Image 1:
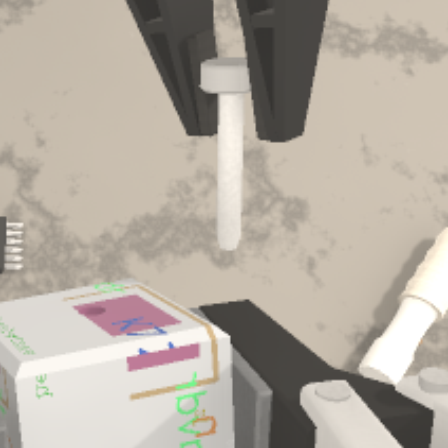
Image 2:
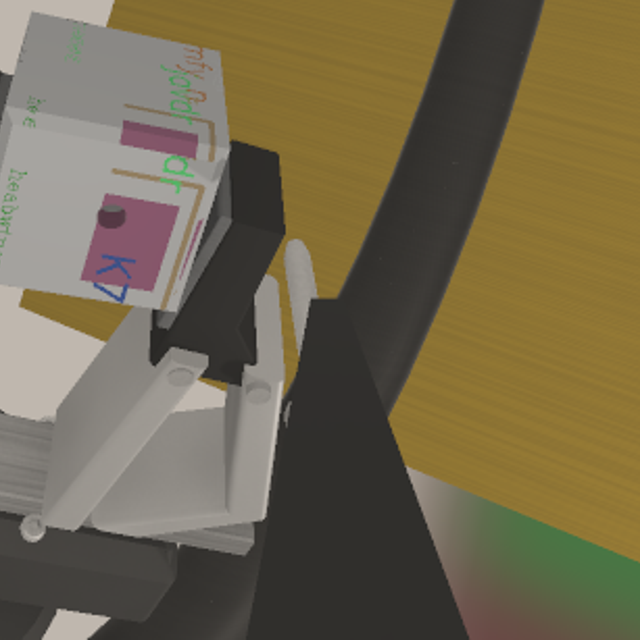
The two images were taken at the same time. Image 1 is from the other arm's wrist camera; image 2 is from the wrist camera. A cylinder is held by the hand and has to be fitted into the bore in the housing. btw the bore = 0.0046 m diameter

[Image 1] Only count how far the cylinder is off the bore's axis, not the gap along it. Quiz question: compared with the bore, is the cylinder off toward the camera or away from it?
Away from it

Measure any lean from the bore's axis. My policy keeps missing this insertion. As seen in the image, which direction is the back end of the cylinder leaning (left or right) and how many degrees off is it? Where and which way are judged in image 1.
Right, 4 degrees

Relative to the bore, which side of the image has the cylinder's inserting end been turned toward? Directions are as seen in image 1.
Left

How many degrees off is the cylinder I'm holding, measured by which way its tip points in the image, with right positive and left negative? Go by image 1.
-4°

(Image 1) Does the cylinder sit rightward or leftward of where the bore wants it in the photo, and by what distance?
Rightward, 23.4 mm

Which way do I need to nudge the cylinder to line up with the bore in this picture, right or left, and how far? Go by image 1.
Left, 23.4 mm

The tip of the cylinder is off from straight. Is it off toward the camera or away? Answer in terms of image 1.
away
